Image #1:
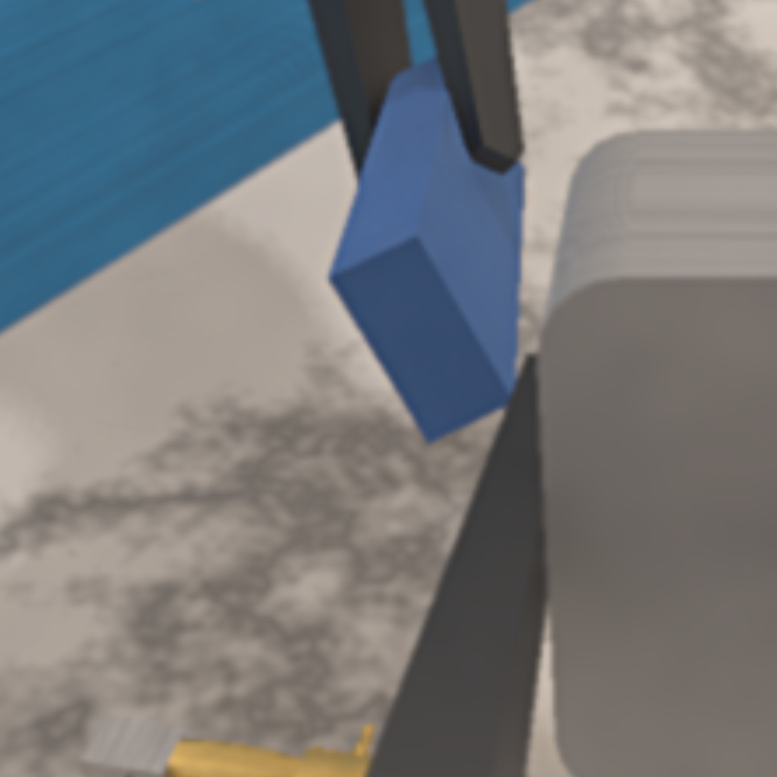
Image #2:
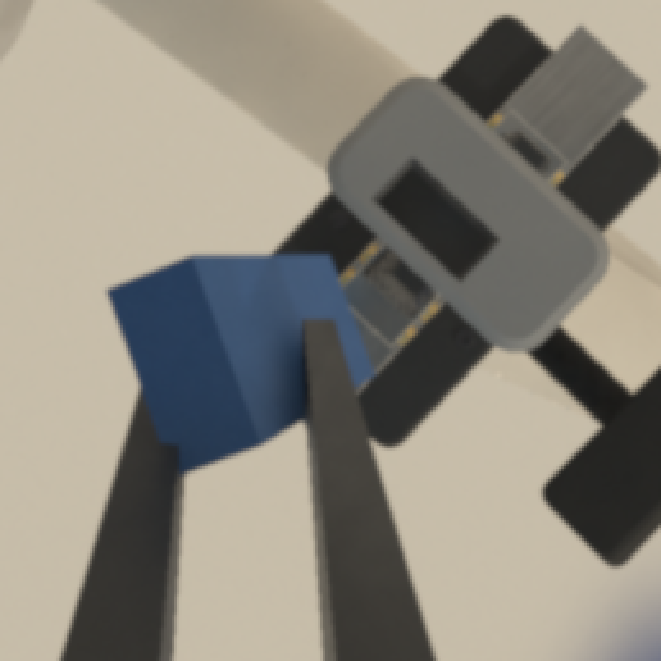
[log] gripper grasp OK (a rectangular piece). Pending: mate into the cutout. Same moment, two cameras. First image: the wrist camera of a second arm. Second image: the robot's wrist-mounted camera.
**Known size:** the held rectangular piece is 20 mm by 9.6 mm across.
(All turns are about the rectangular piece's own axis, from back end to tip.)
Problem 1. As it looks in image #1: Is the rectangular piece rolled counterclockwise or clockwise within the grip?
Clockwise
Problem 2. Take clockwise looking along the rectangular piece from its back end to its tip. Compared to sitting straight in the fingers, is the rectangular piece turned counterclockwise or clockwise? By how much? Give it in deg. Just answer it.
Counterclockwise, 21°
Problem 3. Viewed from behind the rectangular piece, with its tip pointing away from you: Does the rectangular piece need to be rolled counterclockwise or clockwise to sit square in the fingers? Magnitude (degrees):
Clockwise, 21°
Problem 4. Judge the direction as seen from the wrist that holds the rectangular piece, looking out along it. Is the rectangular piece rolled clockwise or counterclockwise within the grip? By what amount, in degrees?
Counterclockwise, 21°
